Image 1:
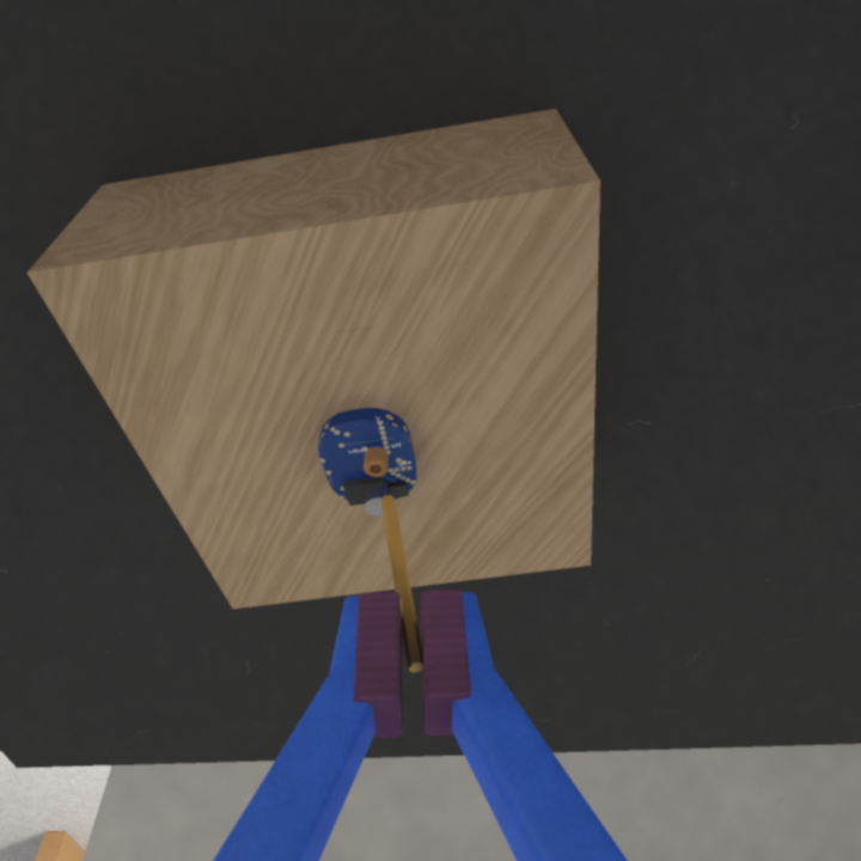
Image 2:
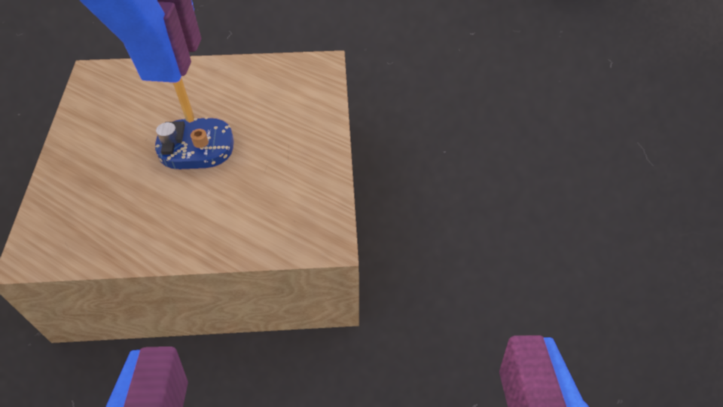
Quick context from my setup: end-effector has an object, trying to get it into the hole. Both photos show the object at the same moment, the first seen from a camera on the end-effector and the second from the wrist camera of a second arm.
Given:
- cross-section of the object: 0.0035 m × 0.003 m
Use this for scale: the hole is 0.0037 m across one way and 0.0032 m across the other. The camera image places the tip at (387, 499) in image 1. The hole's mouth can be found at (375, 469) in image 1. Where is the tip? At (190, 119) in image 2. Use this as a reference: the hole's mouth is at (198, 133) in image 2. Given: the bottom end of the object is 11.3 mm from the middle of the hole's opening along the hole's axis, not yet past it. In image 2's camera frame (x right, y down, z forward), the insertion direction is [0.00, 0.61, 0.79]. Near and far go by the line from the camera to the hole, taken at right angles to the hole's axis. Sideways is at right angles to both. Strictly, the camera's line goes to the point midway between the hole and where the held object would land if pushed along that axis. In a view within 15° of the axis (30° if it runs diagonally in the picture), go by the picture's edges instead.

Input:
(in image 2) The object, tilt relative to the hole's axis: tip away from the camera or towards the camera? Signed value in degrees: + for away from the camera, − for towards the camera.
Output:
8

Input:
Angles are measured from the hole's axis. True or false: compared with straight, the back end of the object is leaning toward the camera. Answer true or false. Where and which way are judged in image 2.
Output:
true

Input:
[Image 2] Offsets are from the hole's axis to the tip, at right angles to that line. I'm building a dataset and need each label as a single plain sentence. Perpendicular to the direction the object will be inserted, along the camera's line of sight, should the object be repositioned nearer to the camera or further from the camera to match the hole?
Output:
It should be repositioned further from the camera.

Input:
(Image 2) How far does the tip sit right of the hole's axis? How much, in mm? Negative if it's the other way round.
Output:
-1.1
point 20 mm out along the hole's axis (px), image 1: (374, 527)
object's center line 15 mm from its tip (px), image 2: (181, 94)
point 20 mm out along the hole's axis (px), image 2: (186, 97)
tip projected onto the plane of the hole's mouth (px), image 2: (197, 139)
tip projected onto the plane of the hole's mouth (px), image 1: (387, 467)
